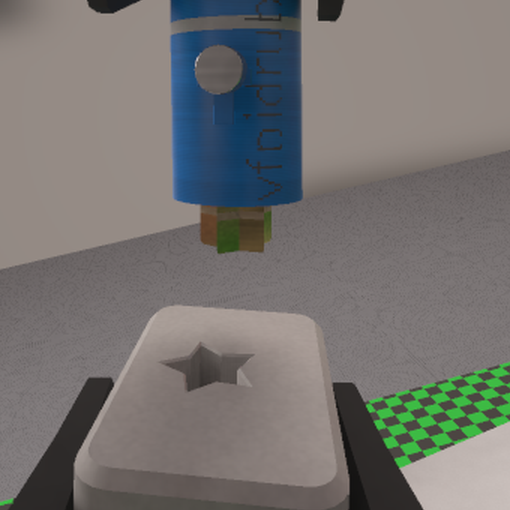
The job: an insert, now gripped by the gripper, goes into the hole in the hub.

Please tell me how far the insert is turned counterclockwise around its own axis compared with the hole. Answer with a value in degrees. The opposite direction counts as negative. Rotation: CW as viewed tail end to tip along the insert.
-8
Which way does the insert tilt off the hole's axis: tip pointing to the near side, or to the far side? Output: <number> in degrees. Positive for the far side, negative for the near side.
-2
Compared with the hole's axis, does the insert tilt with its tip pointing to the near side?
yes
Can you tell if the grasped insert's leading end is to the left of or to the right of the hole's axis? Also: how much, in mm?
right, 3 mm
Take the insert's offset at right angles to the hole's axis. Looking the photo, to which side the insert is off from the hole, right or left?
Right
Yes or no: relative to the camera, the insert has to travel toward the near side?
Yes
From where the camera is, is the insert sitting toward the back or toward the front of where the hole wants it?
back
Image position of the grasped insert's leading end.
[237, 245]
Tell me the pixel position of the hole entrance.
[210, 366]
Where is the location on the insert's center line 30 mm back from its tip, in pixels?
[235, 33]
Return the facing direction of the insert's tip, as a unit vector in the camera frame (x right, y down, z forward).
[0.01, 1.00, 0.03]
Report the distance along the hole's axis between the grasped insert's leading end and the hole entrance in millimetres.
11 mm
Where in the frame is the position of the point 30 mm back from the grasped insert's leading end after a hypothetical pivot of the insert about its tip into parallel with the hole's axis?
[245, 33]
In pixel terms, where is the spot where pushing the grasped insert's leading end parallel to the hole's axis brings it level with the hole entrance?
[234, 321]
